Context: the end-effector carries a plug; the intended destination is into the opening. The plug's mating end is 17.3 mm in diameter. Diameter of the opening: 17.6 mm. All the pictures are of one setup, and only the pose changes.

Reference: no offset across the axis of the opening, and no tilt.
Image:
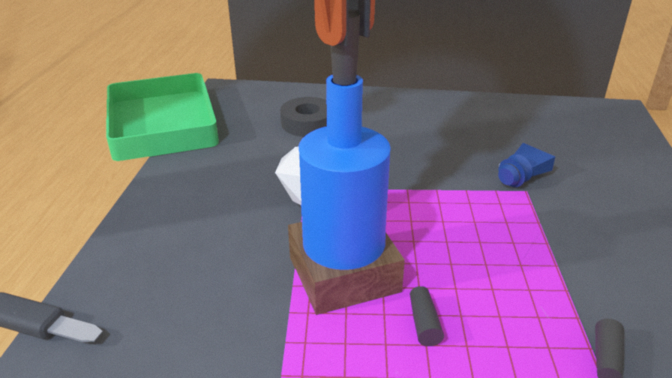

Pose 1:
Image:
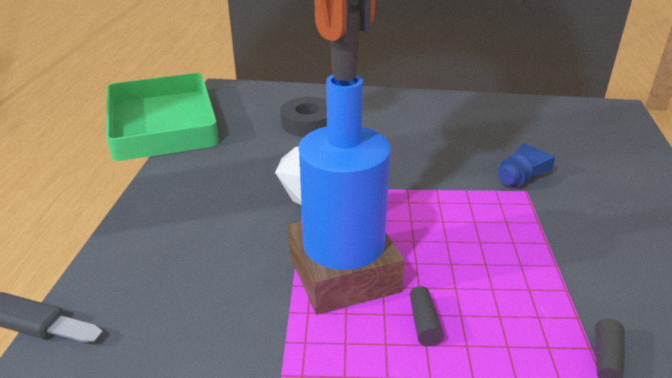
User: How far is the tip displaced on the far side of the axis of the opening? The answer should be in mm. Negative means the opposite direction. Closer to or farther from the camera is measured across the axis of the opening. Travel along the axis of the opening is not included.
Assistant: 0.0
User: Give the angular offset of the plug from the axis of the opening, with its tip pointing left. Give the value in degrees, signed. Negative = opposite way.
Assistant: 0
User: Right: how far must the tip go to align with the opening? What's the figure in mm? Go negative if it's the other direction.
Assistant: 0.0
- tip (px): [344, 75]
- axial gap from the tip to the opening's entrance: 3.1 mm

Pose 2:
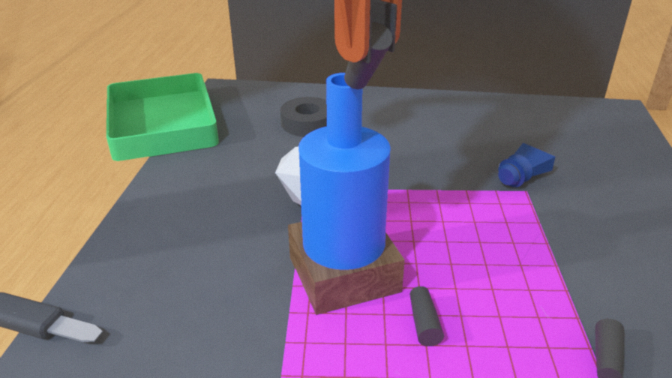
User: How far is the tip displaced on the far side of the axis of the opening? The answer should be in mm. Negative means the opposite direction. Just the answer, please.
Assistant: -13.8
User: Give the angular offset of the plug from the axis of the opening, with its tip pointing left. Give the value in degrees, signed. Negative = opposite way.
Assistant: +15
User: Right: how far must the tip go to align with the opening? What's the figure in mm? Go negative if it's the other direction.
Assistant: -7.0
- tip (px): [355, 79]
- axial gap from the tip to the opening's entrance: 7.0 mm

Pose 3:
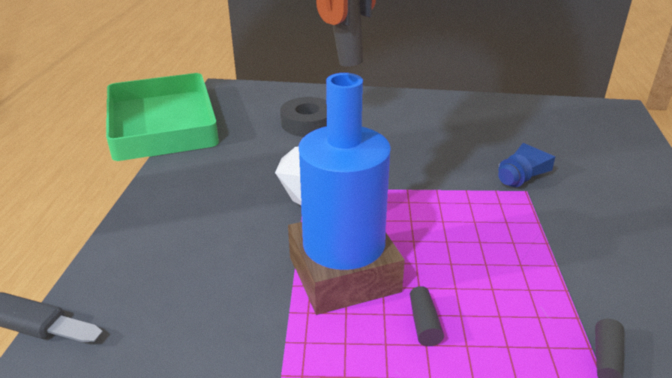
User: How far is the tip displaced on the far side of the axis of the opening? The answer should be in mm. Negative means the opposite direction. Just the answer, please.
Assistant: +0.1
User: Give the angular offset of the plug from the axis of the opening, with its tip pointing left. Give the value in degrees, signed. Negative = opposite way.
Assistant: -7
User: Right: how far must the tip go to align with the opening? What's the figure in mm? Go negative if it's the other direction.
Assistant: -4.2
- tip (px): [351, 62]
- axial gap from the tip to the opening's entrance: 11.8 mm

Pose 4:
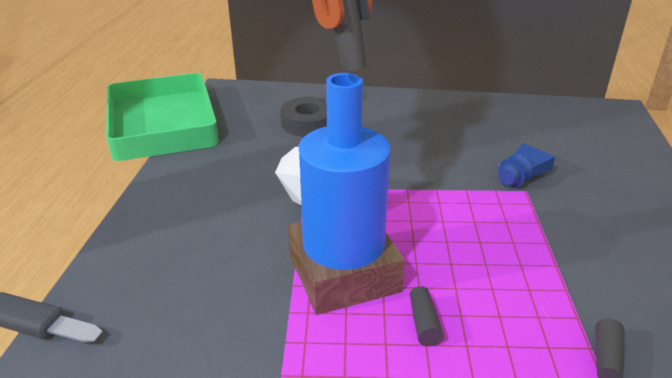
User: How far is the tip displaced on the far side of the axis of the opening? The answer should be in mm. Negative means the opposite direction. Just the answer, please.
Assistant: +2.5
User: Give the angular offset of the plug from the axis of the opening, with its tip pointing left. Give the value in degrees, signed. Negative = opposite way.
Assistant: -11
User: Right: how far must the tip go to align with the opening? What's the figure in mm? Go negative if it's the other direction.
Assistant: -6.5
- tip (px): [354, 68]
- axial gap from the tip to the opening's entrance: 7.1 mm

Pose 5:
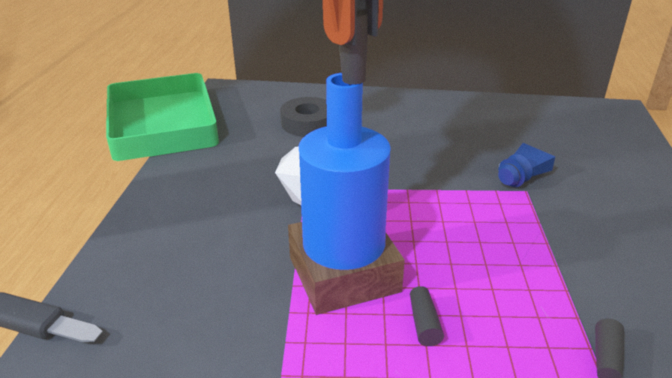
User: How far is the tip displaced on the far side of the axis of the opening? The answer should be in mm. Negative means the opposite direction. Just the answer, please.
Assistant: -0.1
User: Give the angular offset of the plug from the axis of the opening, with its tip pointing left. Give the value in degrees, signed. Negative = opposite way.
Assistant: -2
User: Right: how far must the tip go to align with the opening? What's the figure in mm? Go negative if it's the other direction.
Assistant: -6.0
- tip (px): [353, 79]
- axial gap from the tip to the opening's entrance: 0.5 mm

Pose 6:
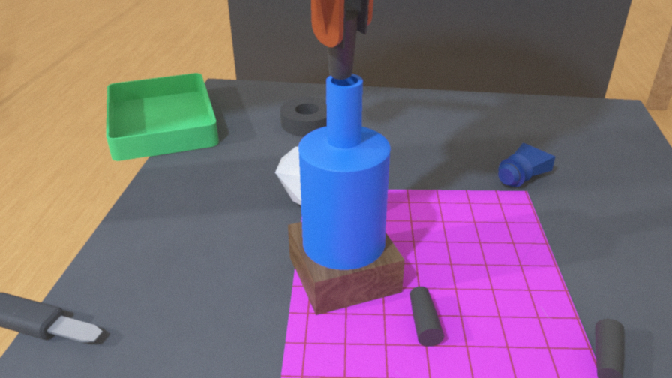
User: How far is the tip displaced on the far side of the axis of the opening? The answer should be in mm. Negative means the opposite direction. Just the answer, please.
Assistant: +2.0
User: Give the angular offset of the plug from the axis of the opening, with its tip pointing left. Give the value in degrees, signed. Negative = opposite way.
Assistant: +1
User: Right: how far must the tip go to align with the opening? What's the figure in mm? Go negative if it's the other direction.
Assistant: +2.4
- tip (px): [340, 72]
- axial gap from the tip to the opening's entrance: 4.7 mm

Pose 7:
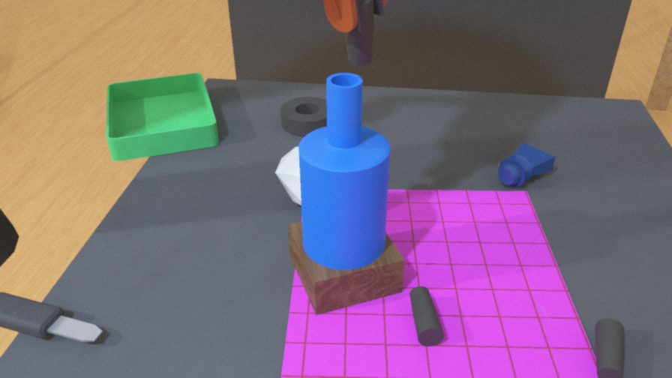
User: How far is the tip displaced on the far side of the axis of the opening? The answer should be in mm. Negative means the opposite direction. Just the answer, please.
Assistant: -3.5
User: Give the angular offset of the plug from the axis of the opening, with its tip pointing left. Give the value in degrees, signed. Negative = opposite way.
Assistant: -4
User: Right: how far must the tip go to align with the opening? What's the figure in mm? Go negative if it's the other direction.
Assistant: -9.9
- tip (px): [360, 59]
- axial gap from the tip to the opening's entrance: 15.7 mm
